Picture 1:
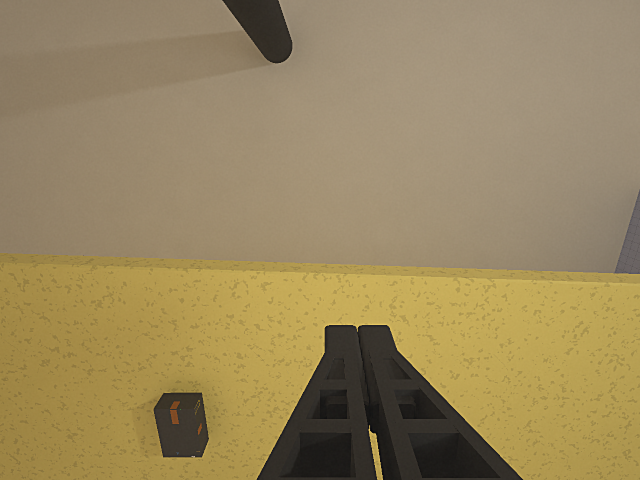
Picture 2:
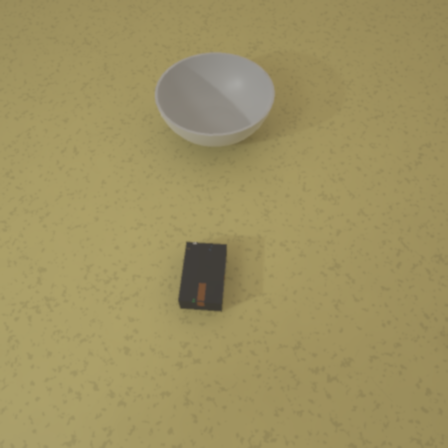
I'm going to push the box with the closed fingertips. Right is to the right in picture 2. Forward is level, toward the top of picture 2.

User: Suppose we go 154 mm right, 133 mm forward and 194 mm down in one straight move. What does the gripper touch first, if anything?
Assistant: Nothing
